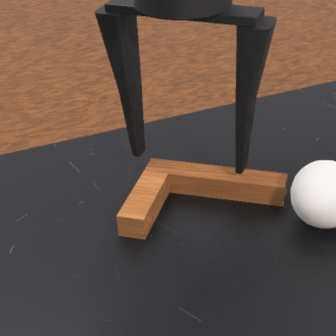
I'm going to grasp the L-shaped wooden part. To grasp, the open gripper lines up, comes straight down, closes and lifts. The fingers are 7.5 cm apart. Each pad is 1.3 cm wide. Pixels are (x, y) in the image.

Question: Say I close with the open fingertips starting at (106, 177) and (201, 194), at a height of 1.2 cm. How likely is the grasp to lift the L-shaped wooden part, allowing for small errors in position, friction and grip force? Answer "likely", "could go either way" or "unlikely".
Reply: likely
